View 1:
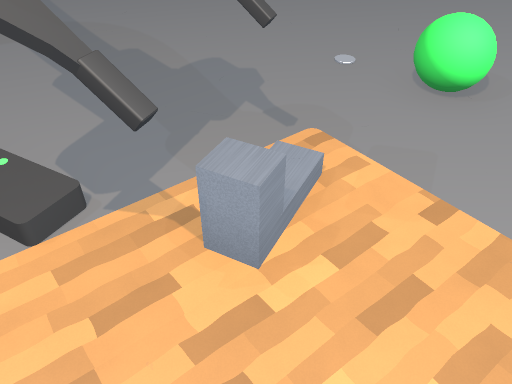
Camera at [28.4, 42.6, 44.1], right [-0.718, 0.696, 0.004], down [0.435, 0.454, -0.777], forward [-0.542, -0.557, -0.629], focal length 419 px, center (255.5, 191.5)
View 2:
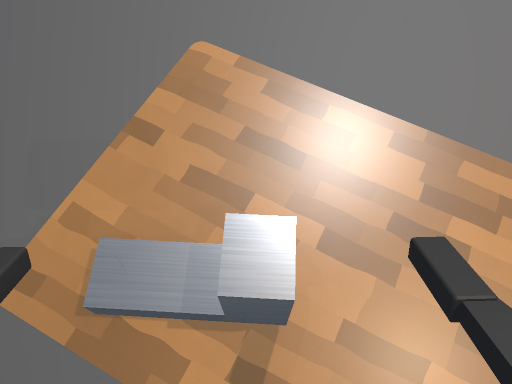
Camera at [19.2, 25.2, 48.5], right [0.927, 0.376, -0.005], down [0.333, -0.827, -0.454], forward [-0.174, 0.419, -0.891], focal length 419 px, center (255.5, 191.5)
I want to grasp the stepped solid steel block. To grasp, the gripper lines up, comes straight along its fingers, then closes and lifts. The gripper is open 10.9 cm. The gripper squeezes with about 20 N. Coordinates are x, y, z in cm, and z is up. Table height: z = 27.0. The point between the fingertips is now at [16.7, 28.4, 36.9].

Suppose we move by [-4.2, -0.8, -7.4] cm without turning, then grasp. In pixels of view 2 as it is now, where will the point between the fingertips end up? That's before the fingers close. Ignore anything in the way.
[141, 288]

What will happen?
A finger hits the stepped solid steel block on the way in.
